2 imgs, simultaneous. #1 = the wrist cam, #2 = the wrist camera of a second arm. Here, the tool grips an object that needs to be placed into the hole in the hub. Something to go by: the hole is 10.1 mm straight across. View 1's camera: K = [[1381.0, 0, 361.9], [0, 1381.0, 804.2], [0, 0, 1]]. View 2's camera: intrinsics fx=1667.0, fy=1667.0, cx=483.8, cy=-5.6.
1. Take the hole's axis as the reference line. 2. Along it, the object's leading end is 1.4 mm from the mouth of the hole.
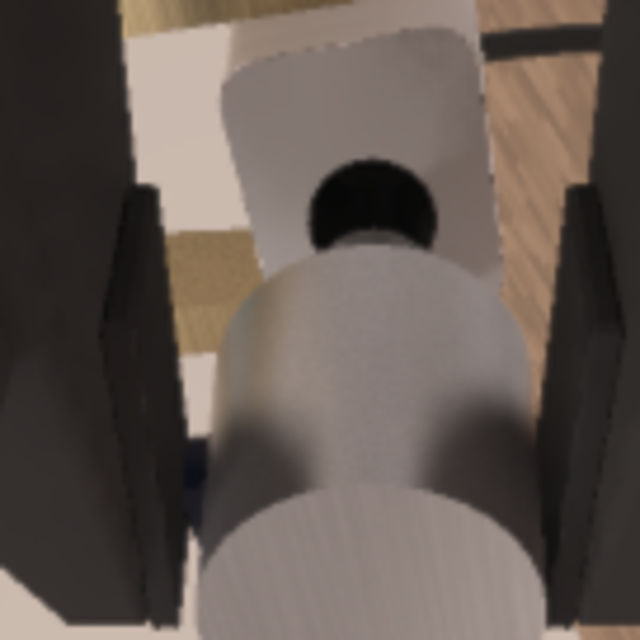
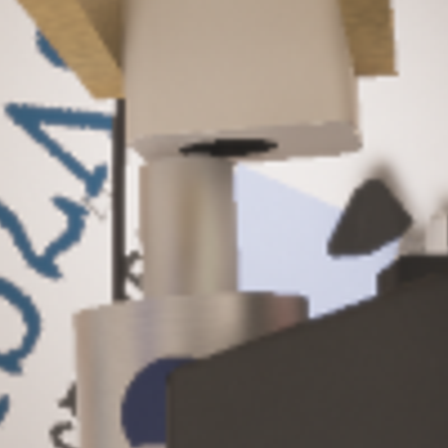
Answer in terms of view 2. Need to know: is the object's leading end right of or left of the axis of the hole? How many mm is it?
Left, 4.3 mm
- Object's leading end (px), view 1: [374, 284]
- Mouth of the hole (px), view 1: [372, 222]
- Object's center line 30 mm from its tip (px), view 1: [371, 537]
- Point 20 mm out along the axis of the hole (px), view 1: [369, 377]
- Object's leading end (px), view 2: [186, 164]
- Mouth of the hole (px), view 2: [229, 148]
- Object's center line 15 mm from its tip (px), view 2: [192, 313]
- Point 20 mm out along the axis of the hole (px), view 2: [238, 347]
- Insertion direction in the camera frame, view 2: [-0.09, -0.96, 0.27]
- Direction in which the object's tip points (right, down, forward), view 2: [-0.09, -0.96, 0.27]
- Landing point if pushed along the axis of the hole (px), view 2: [185, 151]
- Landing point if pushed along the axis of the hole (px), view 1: [374, 274]
